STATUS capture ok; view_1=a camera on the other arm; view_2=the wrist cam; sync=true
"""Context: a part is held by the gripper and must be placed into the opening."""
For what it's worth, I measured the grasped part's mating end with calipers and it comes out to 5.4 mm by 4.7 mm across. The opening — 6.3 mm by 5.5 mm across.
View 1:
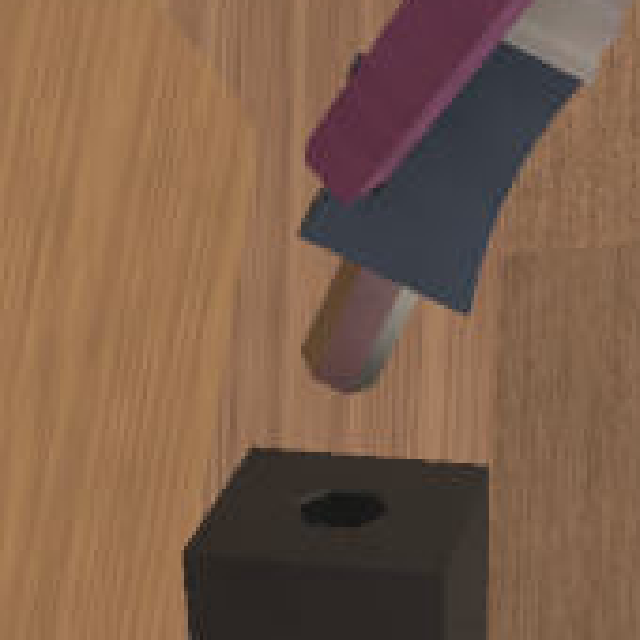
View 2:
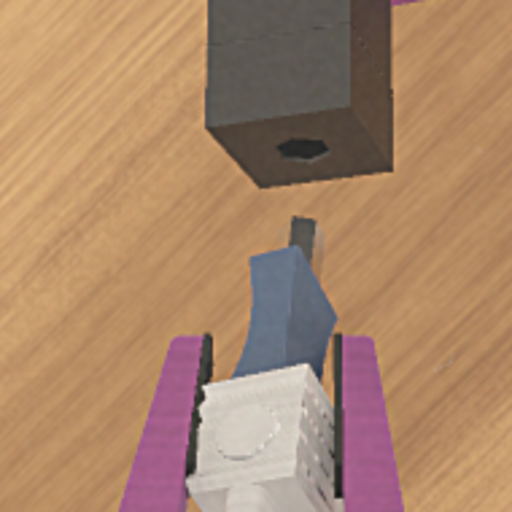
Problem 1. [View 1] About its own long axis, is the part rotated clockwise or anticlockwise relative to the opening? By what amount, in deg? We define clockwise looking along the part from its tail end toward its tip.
5° anticlockwise
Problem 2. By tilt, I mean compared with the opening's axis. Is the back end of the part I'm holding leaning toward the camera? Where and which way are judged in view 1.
Yes.
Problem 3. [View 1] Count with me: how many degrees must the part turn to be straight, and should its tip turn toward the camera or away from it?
10 degrees, toward the camera.
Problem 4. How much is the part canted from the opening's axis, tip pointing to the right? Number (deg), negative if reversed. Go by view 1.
-24
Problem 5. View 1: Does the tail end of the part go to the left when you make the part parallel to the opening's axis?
Yes
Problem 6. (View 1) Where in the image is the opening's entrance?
(341, 507)
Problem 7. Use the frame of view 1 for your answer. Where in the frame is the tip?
(336, 370)
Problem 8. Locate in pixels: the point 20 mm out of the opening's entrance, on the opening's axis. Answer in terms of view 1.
(331, 221)
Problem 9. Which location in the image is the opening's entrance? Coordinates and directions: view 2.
(302, 150)
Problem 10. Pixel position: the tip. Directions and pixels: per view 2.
(301, 232)
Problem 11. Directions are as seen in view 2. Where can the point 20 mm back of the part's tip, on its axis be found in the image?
(284, 364)
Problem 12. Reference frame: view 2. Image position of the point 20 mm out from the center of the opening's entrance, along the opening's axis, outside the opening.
(301, 316)
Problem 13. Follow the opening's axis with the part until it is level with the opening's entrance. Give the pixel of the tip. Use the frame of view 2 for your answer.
(302, 150)
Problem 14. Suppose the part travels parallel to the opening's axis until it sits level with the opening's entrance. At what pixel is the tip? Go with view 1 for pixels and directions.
(341, 506)
